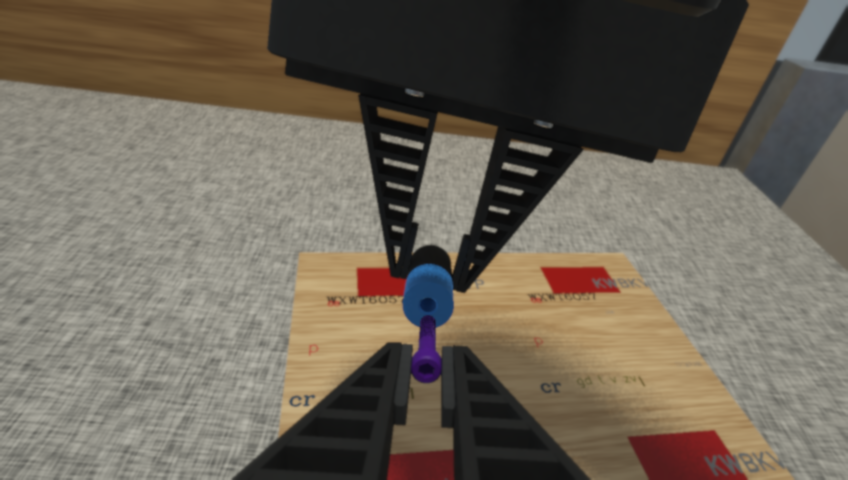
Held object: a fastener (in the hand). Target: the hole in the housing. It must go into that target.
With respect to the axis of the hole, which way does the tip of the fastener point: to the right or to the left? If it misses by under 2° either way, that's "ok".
ok
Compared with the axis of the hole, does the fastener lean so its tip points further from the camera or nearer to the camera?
Further
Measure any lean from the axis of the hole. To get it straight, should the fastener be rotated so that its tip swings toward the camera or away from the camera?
Toward the camera
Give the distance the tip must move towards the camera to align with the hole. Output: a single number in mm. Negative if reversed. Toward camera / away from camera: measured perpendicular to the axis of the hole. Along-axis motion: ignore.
-6.4
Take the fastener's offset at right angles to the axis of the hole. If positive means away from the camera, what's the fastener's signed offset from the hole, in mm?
-6.4 mm
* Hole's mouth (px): [428, 305]
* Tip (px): [428, 322]
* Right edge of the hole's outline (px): [436, 306]
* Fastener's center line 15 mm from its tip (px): [427, 351]
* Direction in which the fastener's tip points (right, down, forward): [0.02, -0.25, 0.97]
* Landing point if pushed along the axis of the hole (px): [430, 285]
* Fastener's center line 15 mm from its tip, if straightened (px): [426, 355]
